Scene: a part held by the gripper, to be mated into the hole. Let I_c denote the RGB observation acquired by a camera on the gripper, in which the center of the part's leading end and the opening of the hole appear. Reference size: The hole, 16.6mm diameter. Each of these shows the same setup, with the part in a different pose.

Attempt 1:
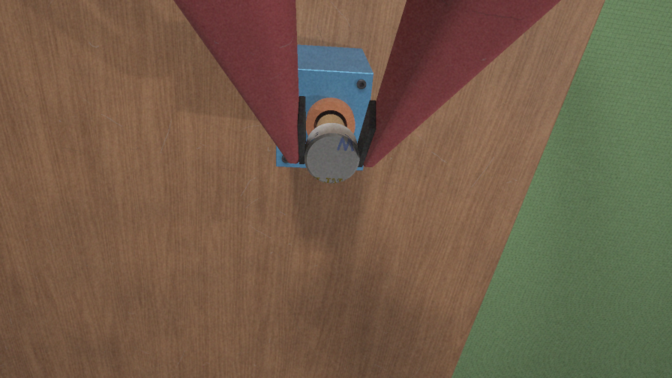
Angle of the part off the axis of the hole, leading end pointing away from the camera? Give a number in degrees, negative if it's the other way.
0.0

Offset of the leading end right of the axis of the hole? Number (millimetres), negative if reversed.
0.0
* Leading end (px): [330, 127]
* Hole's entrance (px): [330, 126]

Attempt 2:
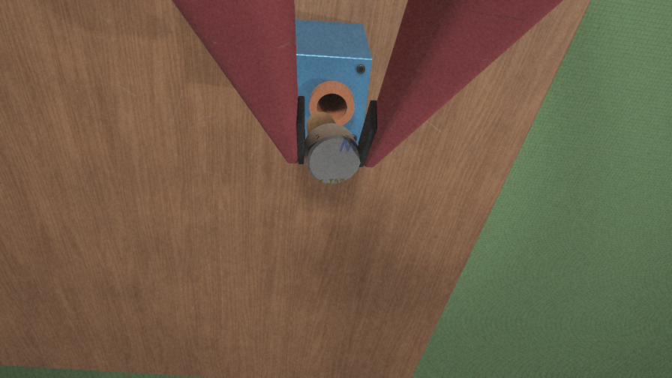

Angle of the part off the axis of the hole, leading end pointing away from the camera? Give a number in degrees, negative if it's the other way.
+4.5

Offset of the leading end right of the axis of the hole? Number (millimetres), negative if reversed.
-6.0
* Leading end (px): [320, 124]
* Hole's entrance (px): [331, 107]

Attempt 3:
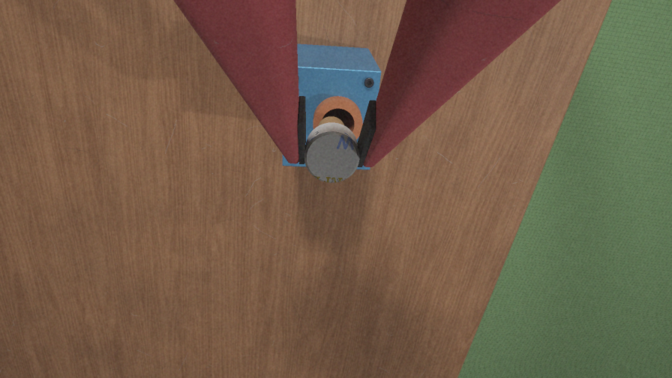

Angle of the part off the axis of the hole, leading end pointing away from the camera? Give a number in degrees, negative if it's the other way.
+2.1

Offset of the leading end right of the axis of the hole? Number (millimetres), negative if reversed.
-3.5
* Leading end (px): [331, 129]
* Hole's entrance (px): [337, 124]

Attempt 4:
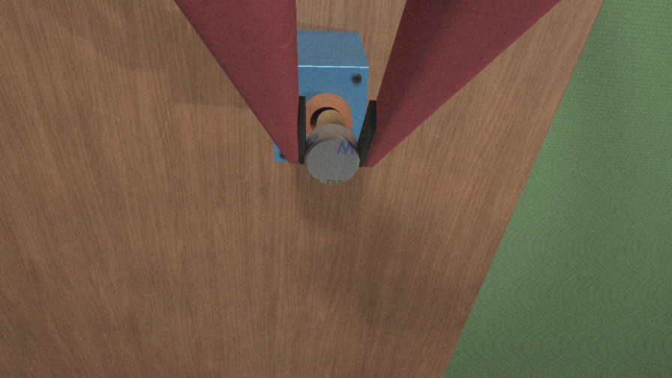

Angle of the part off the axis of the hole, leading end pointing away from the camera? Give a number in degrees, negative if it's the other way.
0.0

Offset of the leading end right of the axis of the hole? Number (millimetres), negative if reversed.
+1.9
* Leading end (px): [330, 122]
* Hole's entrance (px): [326, 122]

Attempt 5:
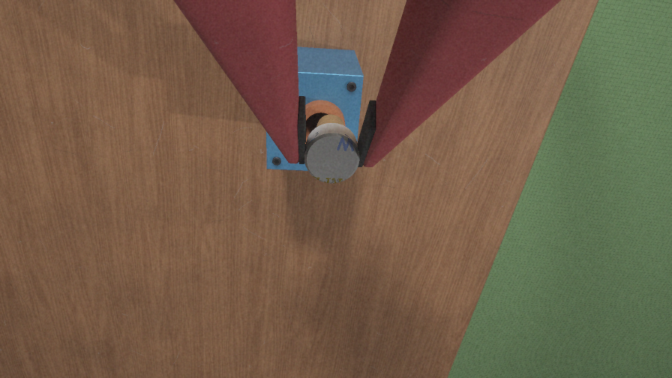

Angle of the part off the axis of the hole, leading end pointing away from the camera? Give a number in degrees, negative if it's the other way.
+0.2

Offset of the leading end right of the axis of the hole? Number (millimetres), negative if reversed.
+5.0
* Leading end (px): [330, 127]
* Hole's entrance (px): [320, 128]

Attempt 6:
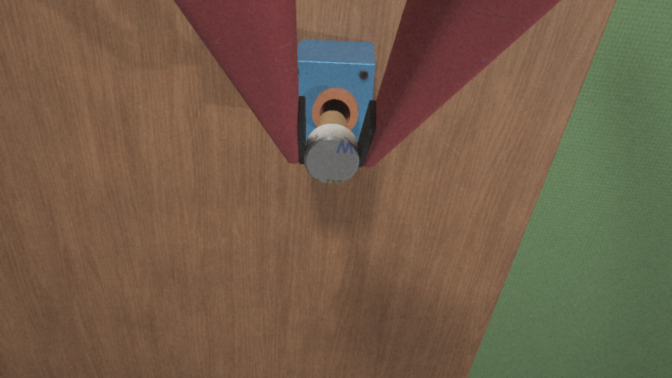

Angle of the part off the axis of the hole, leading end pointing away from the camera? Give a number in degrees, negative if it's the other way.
-3.6
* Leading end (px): [332, 123]
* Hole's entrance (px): [334, 114]

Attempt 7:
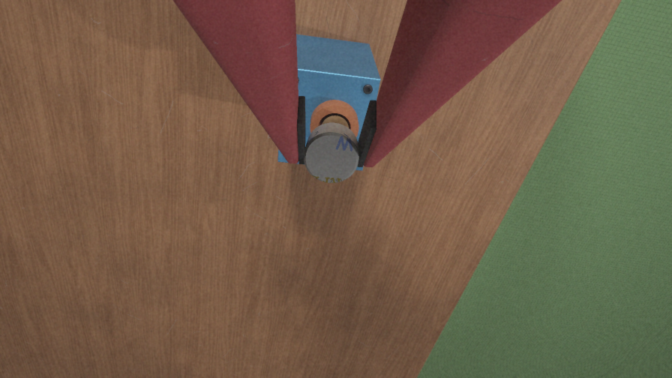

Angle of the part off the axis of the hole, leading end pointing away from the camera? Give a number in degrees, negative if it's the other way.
+6.8

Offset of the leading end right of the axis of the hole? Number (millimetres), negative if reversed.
+0.2
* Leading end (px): [334, 129]
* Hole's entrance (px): [334, 128]

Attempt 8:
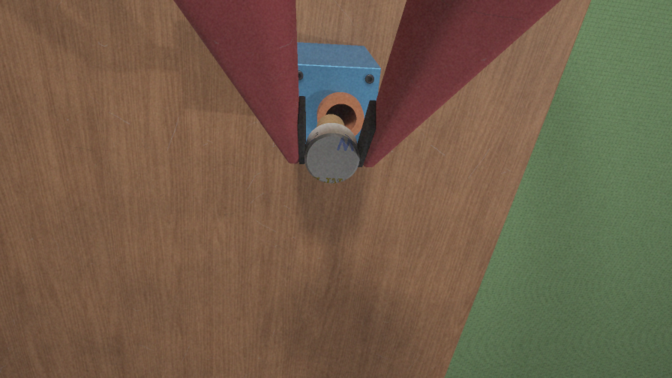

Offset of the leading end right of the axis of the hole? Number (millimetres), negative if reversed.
-5.9
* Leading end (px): [330, 127]
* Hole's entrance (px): [340, 119]
